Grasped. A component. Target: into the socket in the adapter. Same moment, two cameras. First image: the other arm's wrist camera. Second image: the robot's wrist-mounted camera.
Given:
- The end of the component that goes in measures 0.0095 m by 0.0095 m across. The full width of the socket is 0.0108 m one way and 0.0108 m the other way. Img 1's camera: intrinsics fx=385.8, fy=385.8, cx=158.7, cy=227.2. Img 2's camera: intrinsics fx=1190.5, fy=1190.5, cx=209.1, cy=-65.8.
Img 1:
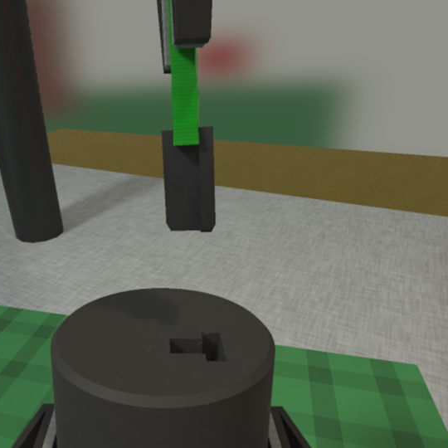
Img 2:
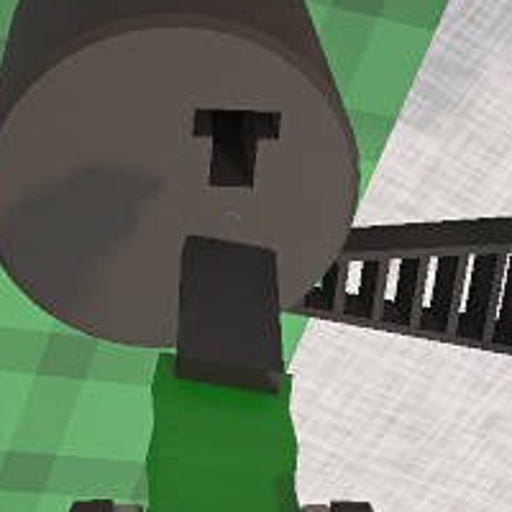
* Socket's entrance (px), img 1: (196, 345)
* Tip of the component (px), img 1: (191, 229)
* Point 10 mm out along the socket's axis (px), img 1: (197, 300)
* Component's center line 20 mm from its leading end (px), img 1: (187, 125)
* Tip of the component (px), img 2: (221, 270)
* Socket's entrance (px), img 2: (234, 148)
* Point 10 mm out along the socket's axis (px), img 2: (241, 191)
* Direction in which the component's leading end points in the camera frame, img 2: [0.01, -0.38, 0.93]
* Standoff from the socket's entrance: 23.8 mm
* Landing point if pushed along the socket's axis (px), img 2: (207, 157)
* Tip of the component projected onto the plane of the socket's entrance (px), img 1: (189, 337)

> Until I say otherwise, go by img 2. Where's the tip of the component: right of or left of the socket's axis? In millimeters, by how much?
3.5 mm left

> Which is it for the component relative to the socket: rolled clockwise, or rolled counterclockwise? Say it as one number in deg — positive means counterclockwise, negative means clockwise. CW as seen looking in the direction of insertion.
-7

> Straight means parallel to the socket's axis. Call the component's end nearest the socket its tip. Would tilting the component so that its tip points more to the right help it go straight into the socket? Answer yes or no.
no

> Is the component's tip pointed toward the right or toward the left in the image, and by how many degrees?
Toward the right, 5°

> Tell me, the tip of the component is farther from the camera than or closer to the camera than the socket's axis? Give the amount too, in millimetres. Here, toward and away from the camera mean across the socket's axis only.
0.5 mm farther

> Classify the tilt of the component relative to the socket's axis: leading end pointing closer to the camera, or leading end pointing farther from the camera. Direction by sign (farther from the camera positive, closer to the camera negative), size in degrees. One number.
-2

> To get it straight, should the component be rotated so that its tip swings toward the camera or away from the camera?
Away from the camera

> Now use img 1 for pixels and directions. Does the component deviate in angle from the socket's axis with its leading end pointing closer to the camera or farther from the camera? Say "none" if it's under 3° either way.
Closer

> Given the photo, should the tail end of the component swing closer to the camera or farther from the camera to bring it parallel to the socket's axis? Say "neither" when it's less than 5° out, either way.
neither
